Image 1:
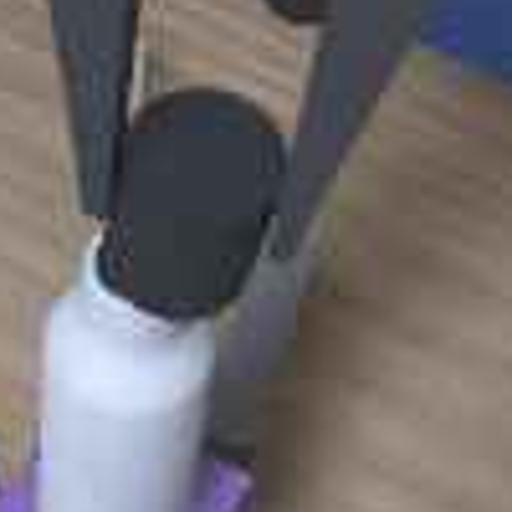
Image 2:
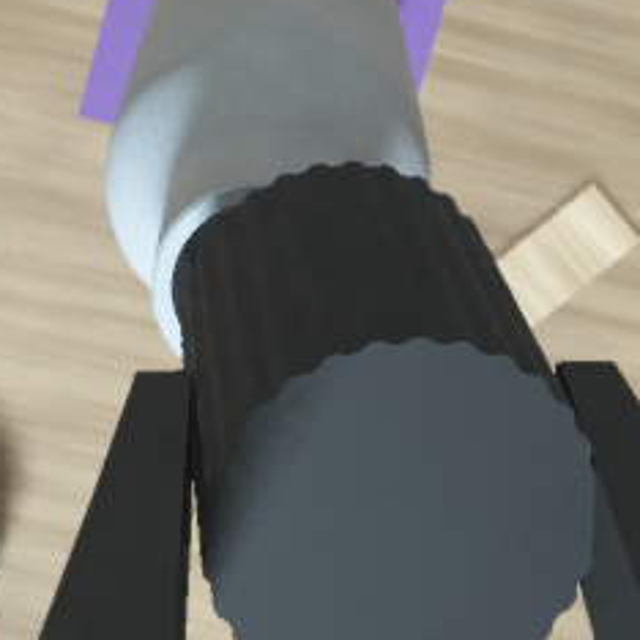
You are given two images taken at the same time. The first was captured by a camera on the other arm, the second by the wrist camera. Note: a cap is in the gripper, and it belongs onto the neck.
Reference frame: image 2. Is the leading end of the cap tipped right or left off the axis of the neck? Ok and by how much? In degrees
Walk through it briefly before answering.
Leading end at (341, 313)
20 mm back along its center line: (379, 444)
If it were straight, that would be at (348, 441)
The difference has a component of 31.3 px right
At about 14.36 px/mm, that's 31.3 / 14.36 = 2.2 mm
Its back end leans asin(2.2 / 20) = 6° that way, so its leading end points left
Final answer: 6° left
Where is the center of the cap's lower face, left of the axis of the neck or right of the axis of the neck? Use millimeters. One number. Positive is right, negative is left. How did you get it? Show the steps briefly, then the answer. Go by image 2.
Leading end at (341, 313), neck at (263, 288)
Gap along the axis ≈ 4.7 mm
Pushed straight on, it lands at (339, 288)
Its miss has a component of 75.8 px right
Scale that way ≈ 11.95 px/mm
Offset = 75.8 / 11.95 = 6.3 mm
Final answer: +6.3
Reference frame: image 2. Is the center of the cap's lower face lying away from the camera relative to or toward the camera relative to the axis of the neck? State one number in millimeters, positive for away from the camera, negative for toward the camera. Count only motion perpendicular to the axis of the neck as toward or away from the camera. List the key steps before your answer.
Image 2: leading end at (341, 313), neck at (263, 288)
Image 1: leading end at (175, 256), neck at (138, 263)
Let g be the gap along the axis, d the offset away from image 2's camera, and s the offset to the right in image 2
s ≈ 6.3 mm
In image 2 it looks 1.8 mm out along the axis: 0.41 g + 0.91 d - 0.05 s = 1.8
In image 1 it looks 1.8 mm out along the axis: 0.58 g - 0.8 d - 0.12 s = 1.8
Solving: g = 4.7 mm, d = 0.2 mm
Final answer: +0.2
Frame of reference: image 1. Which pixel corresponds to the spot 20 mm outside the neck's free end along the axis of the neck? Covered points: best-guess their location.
(145, 192)
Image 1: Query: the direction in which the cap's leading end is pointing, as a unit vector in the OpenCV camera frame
[-0.12, 0.45, 0.89]
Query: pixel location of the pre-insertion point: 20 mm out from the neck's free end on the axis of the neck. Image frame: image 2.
(258, 407)
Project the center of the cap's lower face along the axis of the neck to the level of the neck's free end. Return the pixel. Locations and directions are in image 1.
(173, 272)
